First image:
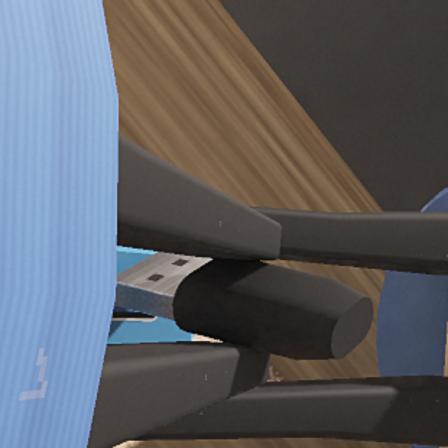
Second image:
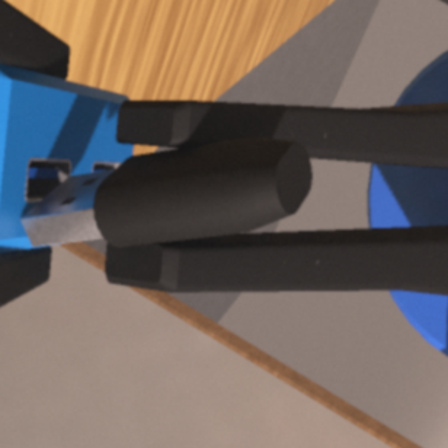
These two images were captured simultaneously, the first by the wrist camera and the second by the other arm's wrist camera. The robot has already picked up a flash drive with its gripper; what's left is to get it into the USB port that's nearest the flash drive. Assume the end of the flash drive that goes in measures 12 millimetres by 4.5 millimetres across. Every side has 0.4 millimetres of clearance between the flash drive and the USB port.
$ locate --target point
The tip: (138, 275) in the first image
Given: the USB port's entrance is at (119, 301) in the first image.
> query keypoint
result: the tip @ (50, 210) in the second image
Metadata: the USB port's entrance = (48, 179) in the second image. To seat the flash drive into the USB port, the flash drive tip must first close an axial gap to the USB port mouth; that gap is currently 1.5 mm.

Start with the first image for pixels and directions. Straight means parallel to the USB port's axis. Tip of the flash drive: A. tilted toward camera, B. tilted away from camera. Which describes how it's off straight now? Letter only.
A
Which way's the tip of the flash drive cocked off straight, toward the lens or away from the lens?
Toward
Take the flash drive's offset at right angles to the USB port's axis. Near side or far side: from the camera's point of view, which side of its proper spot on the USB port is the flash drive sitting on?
Far side
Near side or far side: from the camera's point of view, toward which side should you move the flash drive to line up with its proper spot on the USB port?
Near side
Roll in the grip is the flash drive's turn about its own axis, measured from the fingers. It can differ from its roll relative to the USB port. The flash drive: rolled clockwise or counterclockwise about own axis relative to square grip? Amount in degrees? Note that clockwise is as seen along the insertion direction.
counterclockwise, 30°
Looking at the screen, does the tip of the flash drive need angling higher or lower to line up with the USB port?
Lower
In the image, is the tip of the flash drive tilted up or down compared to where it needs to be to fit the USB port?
up
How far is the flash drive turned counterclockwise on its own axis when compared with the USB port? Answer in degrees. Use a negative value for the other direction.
29
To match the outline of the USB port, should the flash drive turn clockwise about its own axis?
yes
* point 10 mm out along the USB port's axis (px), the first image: (162, 303)
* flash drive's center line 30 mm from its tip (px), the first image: (309, 316)
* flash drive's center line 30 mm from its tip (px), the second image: (243, 184)
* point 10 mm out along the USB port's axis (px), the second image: (118, 183)
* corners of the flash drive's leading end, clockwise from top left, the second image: (18, 218), (68, 175), (80, 202), (31, 248)
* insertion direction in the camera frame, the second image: [-1.00, -0.04, 0.08]
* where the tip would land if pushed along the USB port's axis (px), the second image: (40, 209)
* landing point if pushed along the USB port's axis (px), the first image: (132, 275)
